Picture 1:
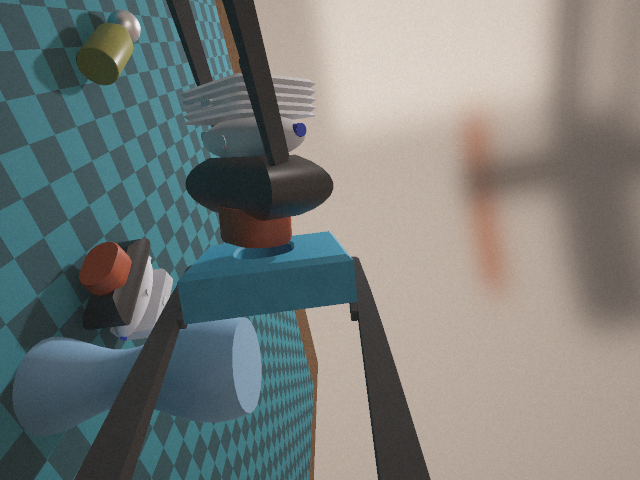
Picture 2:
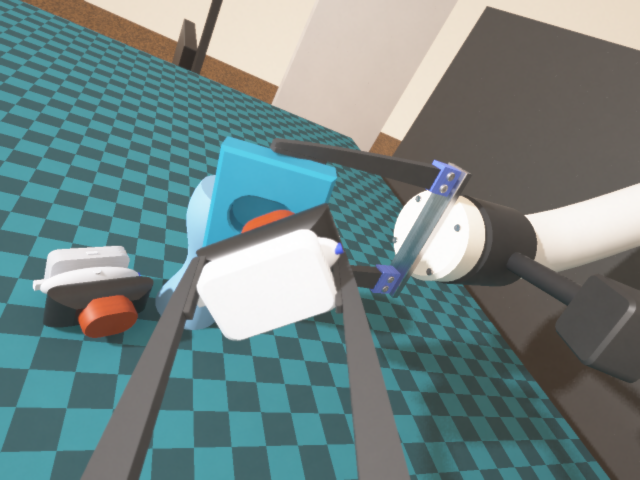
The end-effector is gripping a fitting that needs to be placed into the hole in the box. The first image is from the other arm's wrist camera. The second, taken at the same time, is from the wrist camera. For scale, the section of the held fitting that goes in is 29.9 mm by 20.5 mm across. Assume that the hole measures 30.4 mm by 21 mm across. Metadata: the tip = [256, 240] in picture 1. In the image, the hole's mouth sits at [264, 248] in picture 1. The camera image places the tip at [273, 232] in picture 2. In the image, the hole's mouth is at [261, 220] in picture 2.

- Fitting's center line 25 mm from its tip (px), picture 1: [250, 170]
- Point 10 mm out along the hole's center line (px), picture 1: [260, 223]
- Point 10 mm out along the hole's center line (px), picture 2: [258, 230]
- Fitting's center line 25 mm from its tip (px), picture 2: [271, 258]
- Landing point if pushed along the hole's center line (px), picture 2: [273, 228]
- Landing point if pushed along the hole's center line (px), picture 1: [257, 253]
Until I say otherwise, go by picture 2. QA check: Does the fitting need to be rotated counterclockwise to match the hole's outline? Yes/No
No
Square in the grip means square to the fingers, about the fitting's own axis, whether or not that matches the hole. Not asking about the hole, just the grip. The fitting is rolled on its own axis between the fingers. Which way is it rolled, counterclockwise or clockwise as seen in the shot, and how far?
Counterclockwise, 17°
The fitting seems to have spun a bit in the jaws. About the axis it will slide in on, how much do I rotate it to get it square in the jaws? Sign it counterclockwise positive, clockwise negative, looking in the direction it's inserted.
-17°
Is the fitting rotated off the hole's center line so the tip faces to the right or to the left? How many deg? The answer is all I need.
2 degrees left
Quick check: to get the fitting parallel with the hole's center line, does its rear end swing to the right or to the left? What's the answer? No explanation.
Left
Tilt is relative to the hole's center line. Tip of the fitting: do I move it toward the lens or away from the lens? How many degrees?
Toward the lens, 4°
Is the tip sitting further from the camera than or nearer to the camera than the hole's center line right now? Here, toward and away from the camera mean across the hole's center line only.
Further
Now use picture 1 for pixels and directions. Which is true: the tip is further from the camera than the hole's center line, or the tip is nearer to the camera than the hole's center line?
Nearer
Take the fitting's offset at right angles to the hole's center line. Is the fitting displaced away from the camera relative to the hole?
No
